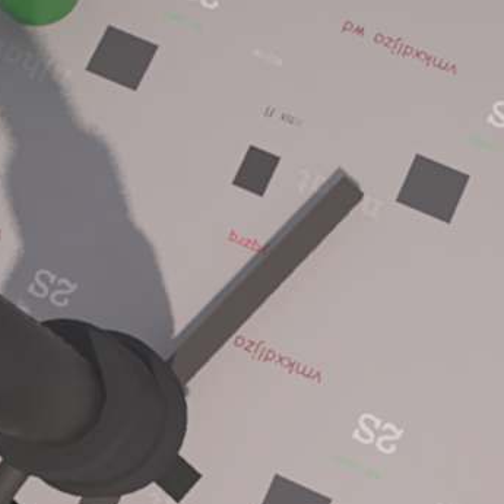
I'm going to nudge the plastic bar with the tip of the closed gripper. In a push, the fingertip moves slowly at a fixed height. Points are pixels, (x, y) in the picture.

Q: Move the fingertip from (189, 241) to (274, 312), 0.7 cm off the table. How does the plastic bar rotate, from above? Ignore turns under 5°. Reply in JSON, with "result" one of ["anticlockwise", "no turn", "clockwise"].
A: {"result": "anticlockwise"}
